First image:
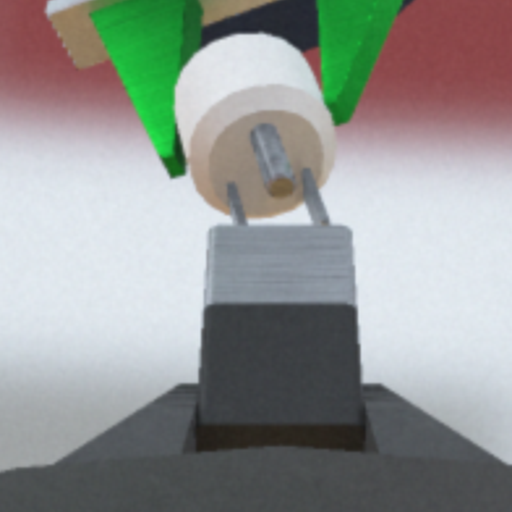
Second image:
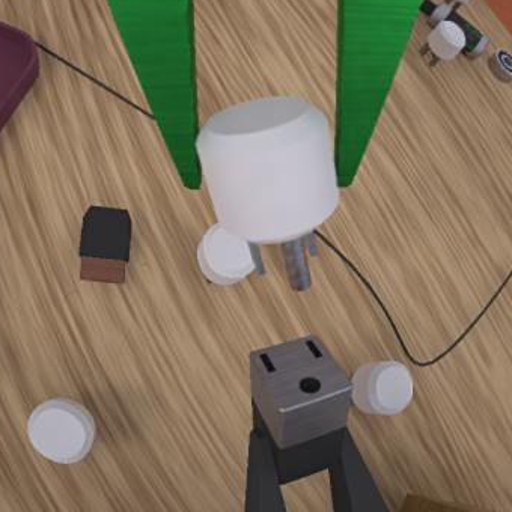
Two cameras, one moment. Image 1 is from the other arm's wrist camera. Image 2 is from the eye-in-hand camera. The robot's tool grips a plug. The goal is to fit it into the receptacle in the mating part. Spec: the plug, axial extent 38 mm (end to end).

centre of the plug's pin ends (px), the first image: (285, 218)
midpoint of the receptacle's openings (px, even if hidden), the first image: (280, 285)
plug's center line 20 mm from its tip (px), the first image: (261, 147)
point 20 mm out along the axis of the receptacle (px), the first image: (280, 198)
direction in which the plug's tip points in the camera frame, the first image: [0.21, 0.66, -0.72]
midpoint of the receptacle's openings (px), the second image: (299, 369)
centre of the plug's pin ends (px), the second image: (292, 271)
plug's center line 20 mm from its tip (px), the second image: (274, 194)
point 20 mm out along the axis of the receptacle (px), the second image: (302, 307)
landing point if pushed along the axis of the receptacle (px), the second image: (290, 349)
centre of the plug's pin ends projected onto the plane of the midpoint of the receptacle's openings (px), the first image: (285, 325)
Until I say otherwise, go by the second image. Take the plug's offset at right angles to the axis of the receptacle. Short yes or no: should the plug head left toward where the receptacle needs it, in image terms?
No
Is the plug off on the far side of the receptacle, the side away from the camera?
Yes
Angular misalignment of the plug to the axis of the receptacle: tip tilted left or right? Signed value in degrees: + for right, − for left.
11
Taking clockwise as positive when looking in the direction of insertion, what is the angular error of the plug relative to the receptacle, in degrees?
5°
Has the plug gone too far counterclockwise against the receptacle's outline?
No
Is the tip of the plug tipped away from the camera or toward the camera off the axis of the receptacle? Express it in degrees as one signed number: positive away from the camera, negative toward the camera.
4
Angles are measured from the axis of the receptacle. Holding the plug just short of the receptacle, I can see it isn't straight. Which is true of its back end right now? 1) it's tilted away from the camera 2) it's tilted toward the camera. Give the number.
2
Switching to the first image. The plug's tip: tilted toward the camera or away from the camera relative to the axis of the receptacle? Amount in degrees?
toward, 1°
